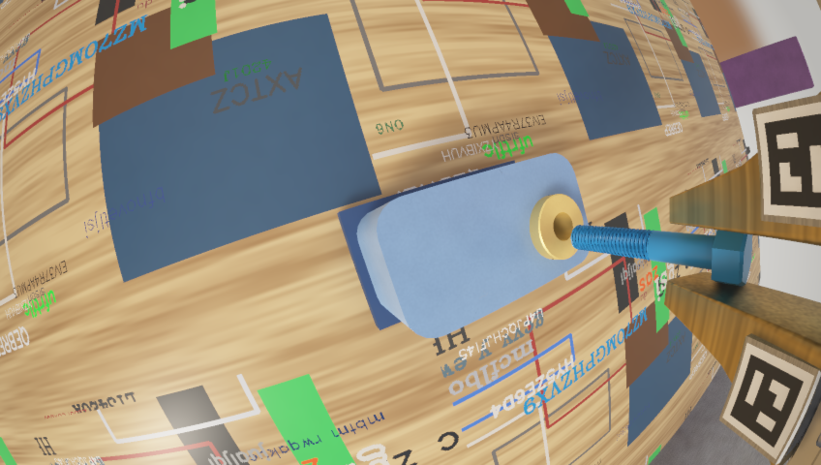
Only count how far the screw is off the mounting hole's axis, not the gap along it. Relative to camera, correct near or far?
Near

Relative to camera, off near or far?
Far

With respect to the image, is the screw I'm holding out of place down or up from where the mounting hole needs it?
down

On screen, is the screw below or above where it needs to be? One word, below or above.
below

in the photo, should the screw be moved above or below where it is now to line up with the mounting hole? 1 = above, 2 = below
1

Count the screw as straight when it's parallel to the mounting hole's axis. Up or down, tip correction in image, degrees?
Down 5.8°

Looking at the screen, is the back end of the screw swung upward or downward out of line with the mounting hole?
downward

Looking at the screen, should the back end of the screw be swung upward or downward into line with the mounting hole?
upward
